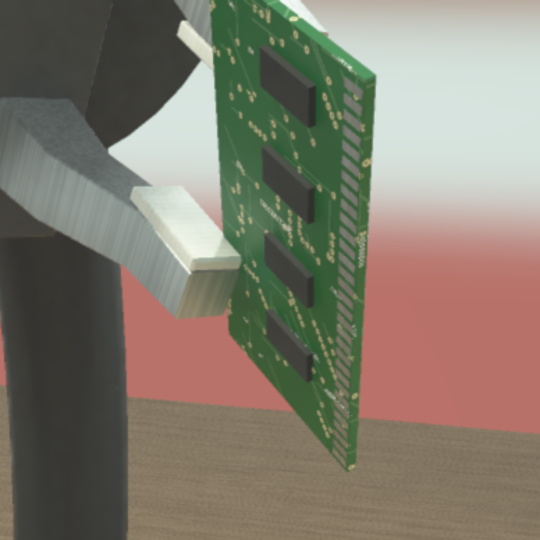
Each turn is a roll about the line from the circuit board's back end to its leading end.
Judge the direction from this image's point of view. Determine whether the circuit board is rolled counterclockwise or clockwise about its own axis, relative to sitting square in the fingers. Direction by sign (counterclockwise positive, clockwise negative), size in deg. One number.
+22

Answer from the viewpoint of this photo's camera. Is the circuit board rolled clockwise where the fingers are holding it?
no

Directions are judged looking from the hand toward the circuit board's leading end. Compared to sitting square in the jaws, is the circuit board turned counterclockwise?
no

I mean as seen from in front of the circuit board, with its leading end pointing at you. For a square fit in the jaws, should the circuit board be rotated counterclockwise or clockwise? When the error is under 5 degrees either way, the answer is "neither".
clockwise
